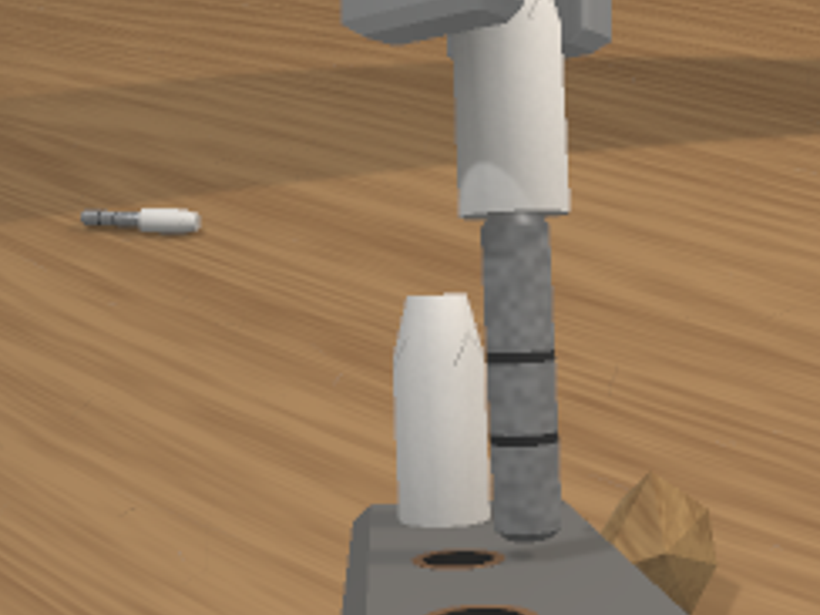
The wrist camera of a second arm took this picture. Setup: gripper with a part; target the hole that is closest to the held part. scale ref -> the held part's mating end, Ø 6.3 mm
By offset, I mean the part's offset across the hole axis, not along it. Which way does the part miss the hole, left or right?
right
